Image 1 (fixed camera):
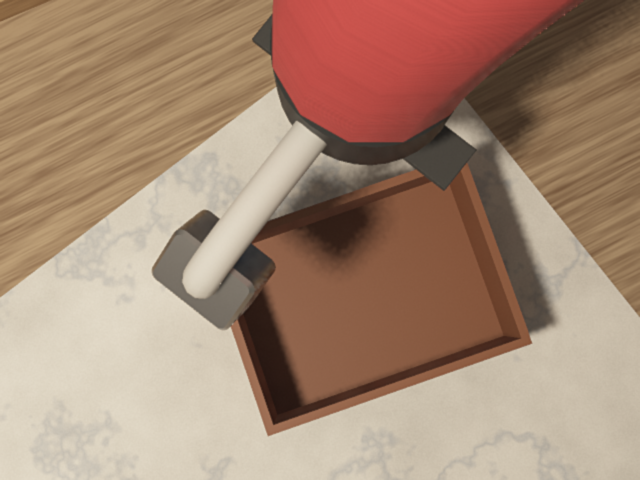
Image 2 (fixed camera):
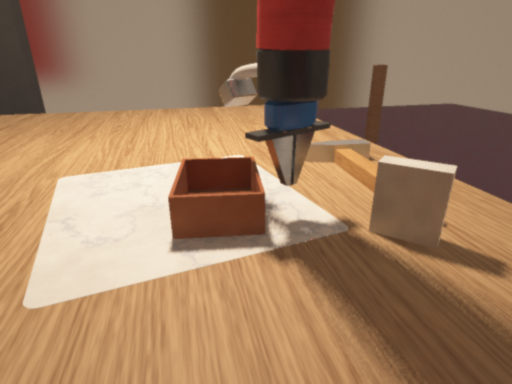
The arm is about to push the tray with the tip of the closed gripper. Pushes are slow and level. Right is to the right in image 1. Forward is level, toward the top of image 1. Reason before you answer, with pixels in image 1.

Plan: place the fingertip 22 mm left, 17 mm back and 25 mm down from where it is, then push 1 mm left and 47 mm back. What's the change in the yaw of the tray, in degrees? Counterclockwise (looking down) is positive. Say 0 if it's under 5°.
Center of mass: (363, 294)
Path: (311, 166) to (309, 260)
Looking along the push, its line passes 27 mm right of the center of mass.
Pushing on the right turns it counterclockwise.
Answer: 18
